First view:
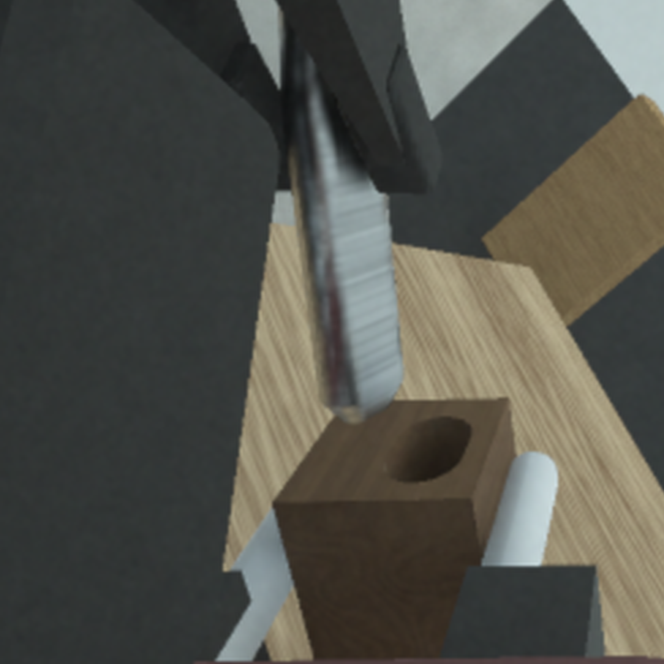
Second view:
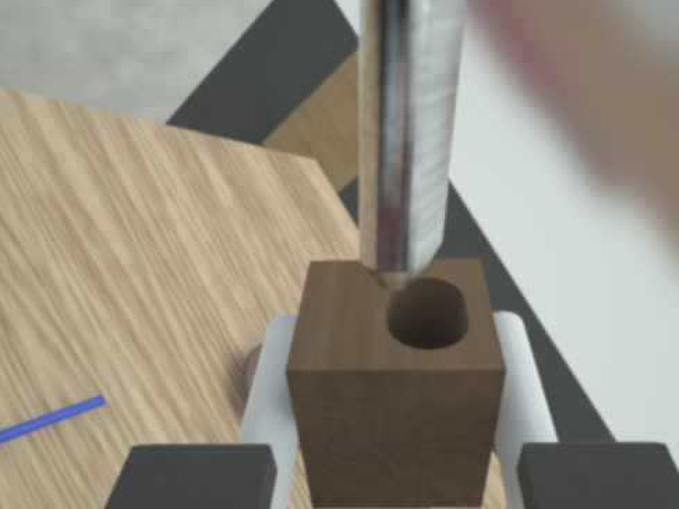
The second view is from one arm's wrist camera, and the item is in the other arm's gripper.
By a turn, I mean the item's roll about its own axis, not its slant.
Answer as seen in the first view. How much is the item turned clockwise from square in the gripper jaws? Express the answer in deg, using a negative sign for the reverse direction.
27
